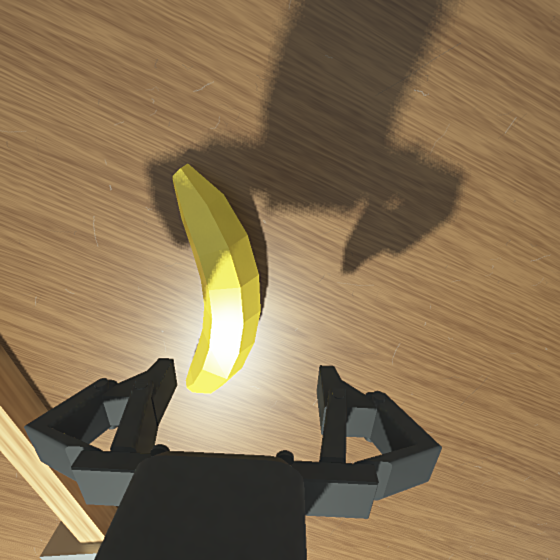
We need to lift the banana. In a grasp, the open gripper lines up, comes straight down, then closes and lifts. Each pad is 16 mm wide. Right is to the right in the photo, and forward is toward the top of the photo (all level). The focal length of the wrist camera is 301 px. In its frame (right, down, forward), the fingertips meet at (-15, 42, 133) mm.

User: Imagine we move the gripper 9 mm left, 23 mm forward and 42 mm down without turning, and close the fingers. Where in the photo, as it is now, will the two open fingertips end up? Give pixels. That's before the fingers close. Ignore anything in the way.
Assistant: (179, 283) and (296, 288)

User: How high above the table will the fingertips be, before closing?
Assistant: 5 mm

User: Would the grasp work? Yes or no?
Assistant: Yes

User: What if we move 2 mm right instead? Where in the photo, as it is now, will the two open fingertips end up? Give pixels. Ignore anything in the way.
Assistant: (179, 372) and (322, 379)

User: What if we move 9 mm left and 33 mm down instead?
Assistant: (180, 329) and (296, 334)

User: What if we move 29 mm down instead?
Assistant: (194, 334) and (313, 339)

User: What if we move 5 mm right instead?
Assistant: (187, 372) and (330, 379)

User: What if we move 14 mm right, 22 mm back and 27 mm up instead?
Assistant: (197, 465) and (357, 473)

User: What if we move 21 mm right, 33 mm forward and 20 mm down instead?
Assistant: (226, 285) and (365, 291)

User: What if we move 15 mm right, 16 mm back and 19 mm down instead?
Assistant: (221, 370) and (341, 375)
